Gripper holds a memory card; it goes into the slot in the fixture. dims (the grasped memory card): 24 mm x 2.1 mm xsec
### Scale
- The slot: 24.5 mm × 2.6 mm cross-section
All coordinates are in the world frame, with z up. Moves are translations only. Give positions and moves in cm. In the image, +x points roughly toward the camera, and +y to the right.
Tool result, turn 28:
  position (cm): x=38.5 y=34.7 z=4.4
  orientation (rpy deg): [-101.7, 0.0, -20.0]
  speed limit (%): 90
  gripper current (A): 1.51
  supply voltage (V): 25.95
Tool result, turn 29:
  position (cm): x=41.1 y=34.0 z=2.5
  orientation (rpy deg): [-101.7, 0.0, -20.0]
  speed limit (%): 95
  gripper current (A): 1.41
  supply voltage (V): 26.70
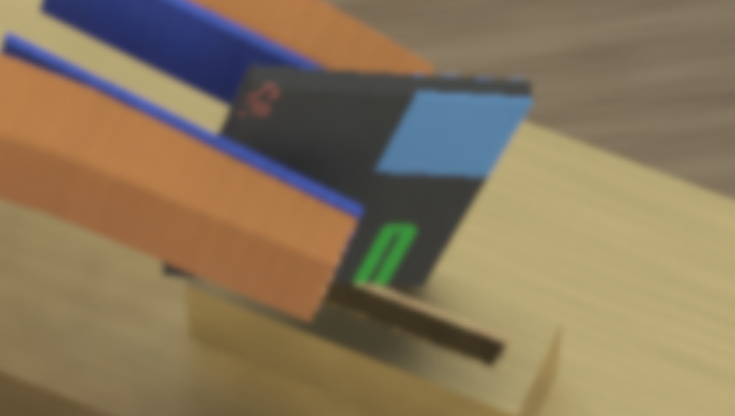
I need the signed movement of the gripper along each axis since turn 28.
x=2.6 y=-0.7 z=-1.9
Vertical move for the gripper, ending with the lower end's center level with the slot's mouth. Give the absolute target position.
x=41.1 y=34.0 z=2.1
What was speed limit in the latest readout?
95%
